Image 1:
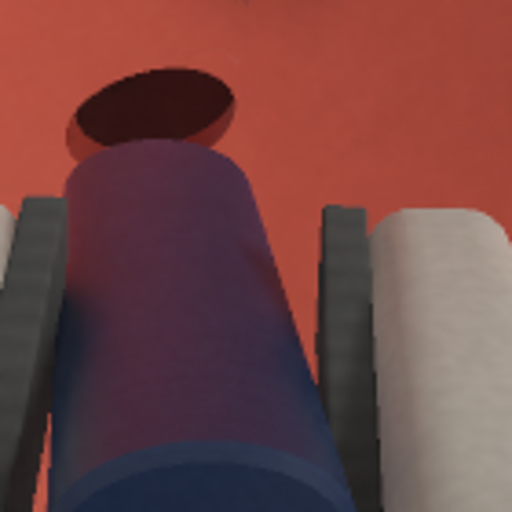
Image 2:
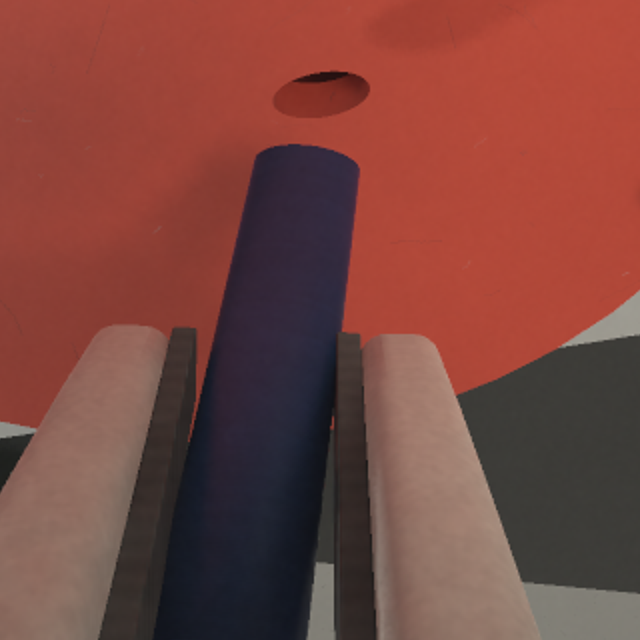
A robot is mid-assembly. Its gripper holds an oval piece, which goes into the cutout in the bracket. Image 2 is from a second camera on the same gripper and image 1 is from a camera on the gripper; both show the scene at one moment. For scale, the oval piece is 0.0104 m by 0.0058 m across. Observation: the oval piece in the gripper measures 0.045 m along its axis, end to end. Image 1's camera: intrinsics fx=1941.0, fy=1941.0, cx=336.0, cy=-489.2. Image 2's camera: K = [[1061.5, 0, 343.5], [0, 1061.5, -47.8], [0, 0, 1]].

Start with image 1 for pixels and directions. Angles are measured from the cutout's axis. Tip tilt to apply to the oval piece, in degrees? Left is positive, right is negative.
-5°
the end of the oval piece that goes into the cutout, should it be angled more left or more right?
right
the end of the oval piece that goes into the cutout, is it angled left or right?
left
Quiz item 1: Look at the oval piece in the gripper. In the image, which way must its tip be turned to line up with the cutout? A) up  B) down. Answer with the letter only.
A
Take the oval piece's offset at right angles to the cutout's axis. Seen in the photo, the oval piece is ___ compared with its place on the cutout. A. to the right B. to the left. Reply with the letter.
A
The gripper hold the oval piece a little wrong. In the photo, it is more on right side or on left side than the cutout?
Right side
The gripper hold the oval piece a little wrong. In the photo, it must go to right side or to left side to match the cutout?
Left side
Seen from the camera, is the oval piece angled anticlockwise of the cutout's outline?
No
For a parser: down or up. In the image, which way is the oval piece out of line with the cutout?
down
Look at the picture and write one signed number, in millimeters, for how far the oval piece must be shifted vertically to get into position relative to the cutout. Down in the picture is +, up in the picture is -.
-0.9 mm
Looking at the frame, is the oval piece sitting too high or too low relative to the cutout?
Too low
